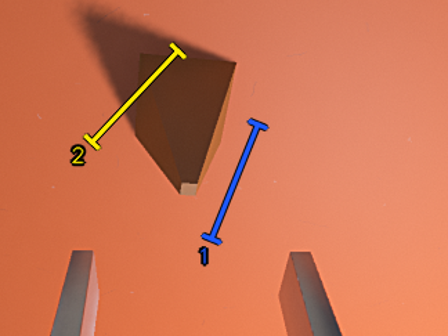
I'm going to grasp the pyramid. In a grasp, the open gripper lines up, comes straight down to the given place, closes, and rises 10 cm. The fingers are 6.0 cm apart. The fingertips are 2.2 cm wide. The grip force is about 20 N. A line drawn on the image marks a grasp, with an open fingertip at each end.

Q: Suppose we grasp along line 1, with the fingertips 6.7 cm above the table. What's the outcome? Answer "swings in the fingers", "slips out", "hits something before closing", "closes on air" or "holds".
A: closes on air
